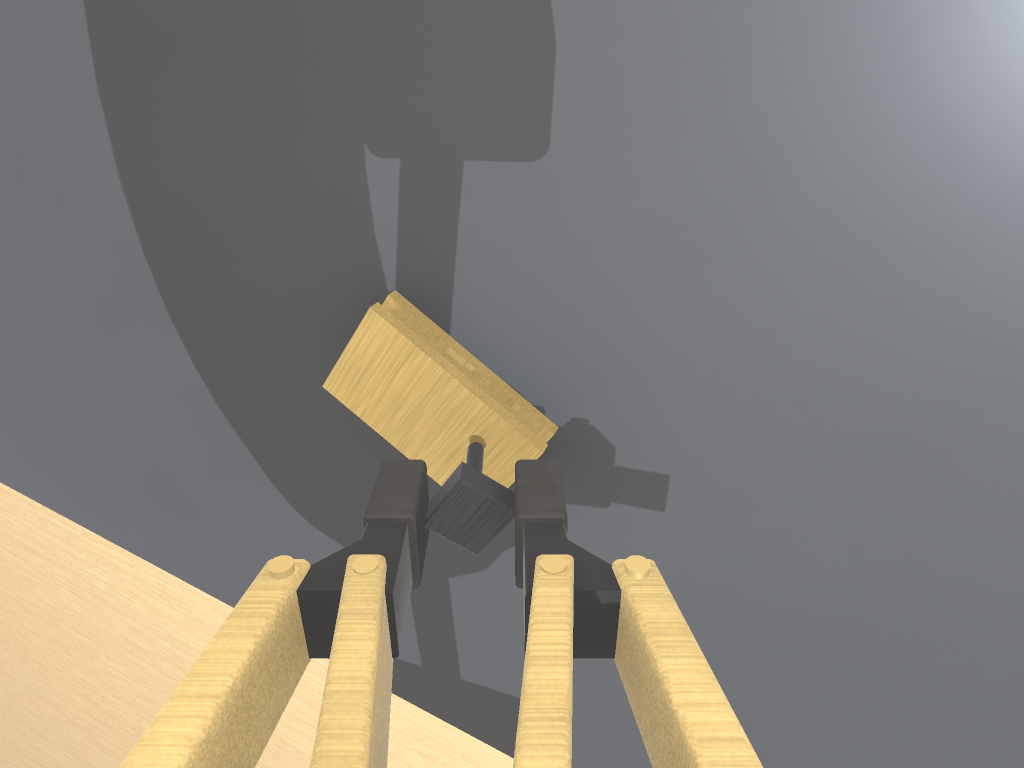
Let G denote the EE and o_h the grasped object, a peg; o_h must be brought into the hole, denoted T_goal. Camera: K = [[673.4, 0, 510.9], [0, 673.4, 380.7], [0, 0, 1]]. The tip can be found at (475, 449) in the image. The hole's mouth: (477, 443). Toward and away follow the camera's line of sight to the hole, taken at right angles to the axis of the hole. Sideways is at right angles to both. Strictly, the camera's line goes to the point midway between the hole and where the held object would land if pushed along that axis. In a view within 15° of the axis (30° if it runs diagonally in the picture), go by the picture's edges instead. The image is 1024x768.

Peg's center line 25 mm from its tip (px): (470, 508)
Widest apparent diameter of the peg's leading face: 16 px
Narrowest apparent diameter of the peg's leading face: 14 px
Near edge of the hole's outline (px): (481, 437)
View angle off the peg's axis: 33°
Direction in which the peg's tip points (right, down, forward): [0.00, -0.45, 0.89]
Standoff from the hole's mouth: 3.1 mm
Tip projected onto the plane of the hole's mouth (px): (480, 443)
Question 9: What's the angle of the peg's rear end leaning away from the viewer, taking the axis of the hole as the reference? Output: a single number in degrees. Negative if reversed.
-13
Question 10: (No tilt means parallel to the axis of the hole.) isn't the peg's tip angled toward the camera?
no
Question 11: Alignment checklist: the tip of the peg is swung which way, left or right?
left
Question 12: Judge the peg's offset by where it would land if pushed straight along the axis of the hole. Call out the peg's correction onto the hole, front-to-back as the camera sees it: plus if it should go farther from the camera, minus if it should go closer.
+0.7 mm
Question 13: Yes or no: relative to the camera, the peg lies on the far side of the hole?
No
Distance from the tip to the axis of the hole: 1.0 mm
